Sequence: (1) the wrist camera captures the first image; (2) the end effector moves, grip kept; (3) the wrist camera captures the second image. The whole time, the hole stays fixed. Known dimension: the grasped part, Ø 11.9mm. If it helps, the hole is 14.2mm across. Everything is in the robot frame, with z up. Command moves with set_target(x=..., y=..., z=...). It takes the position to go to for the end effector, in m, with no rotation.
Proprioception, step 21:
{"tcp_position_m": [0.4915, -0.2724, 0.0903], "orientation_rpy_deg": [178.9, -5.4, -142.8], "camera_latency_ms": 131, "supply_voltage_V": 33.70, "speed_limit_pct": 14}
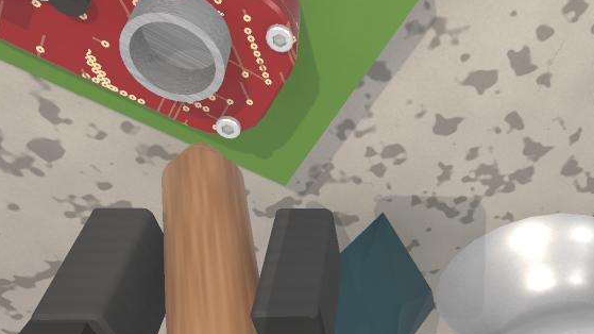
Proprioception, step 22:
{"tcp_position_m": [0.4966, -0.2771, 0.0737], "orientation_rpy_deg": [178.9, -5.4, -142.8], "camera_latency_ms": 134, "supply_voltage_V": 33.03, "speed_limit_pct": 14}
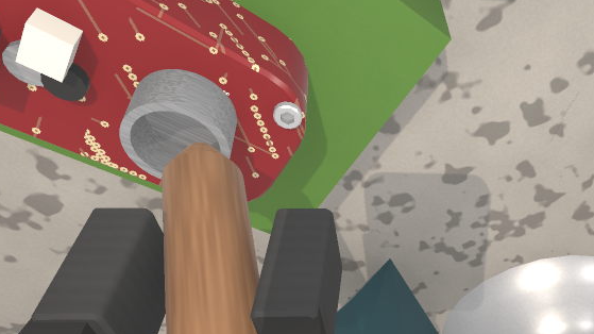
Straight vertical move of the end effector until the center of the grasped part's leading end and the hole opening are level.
set_target(x=0.4966, y=-0.2771, z=0.0695)
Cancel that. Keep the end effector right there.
set_target(x=0.4966, y=-0.2771, z=0.0737)
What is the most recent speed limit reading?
14%
